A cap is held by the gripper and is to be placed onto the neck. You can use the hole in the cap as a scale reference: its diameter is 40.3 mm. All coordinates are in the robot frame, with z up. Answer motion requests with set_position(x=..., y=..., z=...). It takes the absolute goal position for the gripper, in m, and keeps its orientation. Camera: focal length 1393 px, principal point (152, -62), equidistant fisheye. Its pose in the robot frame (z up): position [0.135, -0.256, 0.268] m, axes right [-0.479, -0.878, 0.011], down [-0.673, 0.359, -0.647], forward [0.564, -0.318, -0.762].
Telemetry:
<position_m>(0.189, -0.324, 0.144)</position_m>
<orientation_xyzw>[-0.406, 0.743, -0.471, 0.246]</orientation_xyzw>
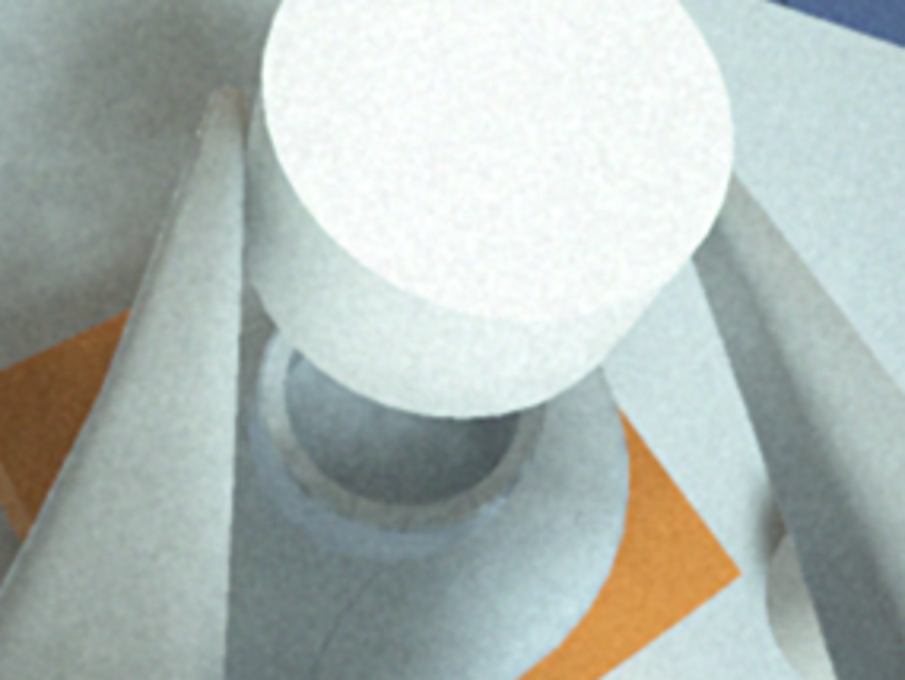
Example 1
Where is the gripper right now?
(0.189, -0.324, 0.144)
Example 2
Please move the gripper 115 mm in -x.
set_position(x=0.074, y=-0.324, z=0.144)
